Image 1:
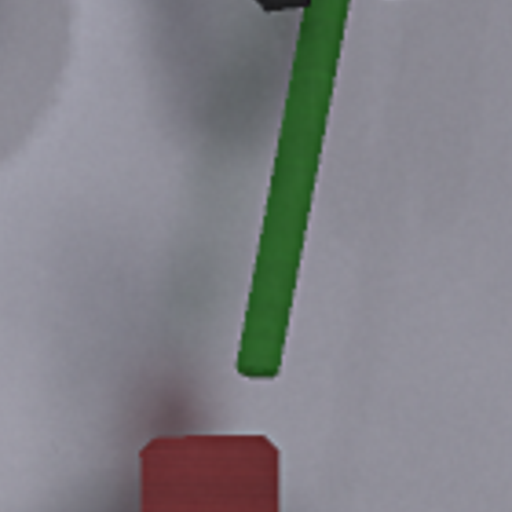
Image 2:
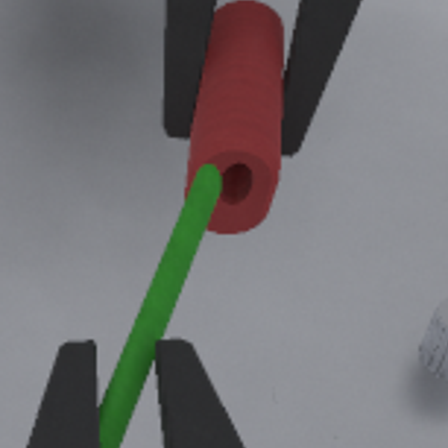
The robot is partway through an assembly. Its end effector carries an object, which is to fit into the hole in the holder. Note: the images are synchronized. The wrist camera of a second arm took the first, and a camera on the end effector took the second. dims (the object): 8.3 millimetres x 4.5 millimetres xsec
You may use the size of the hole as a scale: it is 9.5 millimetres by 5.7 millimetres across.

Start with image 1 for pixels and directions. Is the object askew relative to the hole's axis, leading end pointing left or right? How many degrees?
Left, 11°
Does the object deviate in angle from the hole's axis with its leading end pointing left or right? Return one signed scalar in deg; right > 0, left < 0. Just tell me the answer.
-11
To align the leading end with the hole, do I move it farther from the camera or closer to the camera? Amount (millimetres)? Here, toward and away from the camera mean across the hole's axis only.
Farther, 4.7 mm
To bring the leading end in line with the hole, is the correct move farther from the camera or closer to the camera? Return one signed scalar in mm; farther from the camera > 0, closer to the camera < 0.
4.7
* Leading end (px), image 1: (256, 375)
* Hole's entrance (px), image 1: (205, 438)
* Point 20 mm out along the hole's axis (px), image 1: (203, 252)
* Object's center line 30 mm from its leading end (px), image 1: (310, 91)
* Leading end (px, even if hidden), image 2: (208, 181)
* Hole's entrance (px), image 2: (235, 184)
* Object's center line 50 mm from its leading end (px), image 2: (118, 405)
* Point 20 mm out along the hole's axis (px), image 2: (230, 266)
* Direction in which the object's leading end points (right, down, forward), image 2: [0.34, -0.69, 0.64]
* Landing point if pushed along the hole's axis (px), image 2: (211, 157)
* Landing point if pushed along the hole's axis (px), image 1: (256, 435)
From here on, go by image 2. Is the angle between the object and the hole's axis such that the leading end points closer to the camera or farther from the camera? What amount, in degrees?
Farther, 1°
